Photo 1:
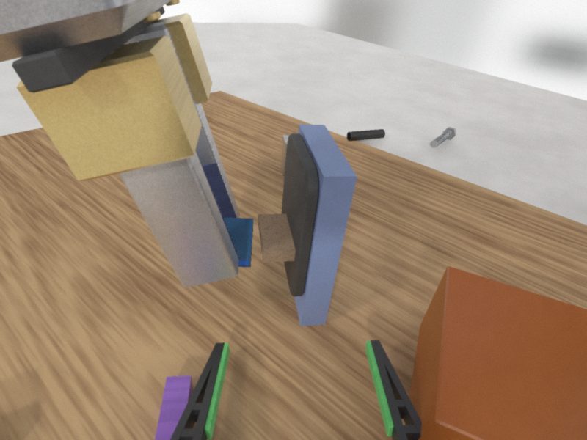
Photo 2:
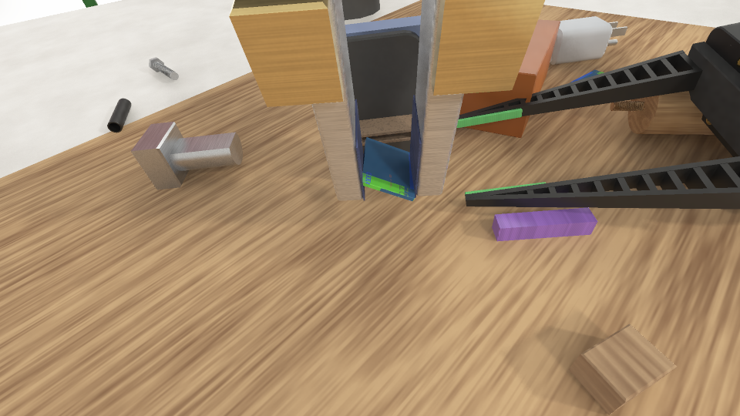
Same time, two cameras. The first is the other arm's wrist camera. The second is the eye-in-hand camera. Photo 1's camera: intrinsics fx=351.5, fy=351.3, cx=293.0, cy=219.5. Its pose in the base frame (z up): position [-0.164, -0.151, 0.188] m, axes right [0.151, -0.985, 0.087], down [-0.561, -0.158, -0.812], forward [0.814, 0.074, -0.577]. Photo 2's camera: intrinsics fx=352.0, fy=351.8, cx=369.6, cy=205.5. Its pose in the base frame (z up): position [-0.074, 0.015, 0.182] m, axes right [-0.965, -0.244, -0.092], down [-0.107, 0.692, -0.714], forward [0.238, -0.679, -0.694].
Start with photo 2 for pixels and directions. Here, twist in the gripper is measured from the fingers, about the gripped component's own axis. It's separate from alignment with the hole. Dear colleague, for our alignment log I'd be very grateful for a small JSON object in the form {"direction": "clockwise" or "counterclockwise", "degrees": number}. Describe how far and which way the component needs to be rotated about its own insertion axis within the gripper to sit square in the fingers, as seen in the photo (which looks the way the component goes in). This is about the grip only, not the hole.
{"direction": "counterclockwise", "degrees": 25}

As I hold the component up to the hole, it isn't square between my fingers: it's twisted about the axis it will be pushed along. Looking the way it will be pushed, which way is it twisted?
Clockwise

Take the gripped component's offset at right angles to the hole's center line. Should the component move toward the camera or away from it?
toward

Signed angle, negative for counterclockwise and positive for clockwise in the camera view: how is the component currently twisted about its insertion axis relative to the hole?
26°

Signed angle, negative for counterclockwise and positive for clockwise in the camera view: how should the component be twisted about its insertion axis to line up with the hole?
-26°
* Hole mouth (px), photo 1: (260, 236)
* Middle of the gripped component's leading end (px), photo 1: (252, 242)
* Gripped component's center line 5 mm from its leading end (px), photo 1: (241, 241)
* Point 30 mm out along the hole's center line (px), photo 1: (193, 239)
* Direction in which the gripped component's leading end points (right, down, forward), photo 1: [1.00, 0.04, 0.07]
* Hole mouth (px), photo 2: (387, 137)
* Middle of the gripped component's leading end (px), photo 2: (389, 146)
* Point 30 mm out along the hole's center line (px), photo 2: (394, 176)
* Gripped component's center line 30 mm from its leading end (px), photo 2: (387, 188)
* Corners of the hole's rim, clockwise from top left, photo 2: (361, 137), (413, 132), (413, 137), (362, 143)
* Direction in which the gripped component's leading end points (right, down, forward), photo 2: [0.06, -0.71, 0.70]
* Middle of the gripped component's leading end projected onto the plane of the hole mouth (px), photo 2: (388, 142)
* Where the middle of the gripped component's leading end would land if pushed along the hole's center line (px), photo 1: (260, 241)

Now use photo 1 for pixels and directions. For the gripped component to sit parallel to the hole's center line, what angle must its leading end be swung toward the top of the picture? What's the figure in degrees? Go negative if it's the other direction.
4

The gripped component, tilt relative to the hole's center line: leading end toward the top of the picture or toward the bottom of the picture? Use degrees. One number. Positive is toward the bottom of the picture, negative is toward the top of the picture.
4
